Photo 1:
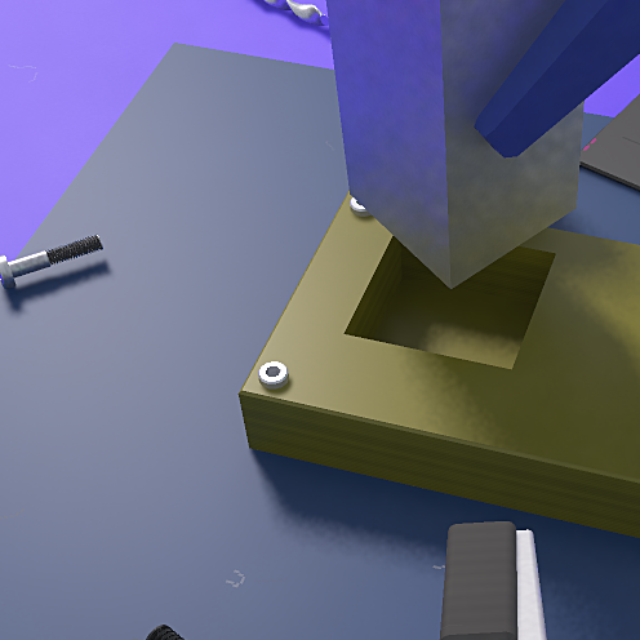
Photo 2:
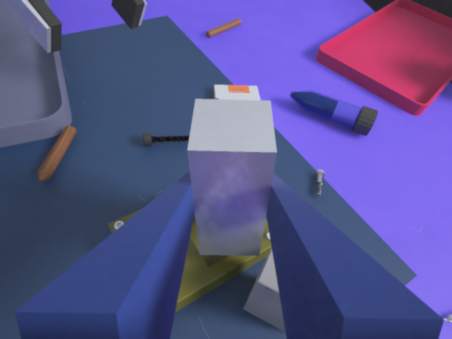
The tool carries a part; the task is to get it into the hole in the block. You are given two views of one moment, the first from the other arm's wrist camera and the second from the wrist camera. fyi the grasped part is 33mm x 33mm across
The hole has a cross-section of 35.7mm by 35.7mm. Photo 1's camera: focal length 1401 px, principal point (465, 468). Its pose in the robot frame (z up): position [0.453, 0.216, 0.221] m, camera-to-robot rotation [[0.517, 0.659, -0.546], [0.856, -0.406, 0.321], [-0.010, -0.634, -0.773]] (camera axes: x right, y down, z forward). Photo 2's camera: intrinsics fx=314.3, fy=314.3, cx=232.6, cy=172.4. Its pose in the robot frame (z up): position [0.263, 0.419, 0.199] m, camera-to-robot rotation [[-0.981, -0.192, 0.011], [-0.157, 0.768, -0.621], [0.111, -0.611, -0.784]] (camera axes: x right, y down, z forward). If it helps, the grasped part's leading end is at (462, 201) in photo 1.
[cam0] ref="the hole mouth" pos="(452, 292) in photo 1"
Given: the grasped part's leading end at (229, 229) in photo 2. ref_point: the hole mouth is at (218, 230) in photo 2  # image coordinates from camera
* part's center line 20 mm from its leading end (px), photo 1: (460, 129)
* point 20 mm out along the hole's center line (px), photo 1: (450, 219)
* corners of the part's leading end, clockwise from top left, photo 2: (203, 206), (256, 207), (259, 255), (199, 254)
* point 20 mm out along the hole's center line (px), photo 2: (221, 214)
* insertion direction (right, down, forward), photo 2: [-0.11, 0.61, 0.78]
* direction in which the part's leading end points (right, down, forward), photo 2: [-0.02, 0.68, 0.73]
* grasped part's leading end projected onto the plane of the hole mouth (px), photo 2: (227, 242)
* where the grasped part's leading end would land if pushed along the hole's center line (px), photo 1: (463, 262)

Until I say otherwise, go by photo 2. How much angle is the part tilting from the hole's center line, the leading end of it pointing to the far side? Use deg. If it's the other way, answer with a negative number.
-4

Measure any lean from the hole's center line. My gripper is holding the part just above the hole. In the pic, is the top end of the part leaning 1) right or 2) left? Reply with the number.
2

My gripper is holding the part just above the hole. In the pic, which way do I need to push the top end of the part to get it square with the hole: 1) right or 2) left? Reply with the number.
1

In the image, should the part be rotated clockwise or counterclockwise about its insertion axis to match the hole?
counterclockwise

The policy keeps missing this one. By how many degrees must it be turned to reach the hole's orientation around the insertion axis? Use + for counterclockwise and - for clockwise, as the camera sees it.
34°

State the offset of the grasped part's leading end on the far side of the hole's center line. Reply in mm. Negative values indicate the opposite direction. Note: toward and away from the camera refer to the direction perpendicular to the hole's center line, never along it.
-6.8

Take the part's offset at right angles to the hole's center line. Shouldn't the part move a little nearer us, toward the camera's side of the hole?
No
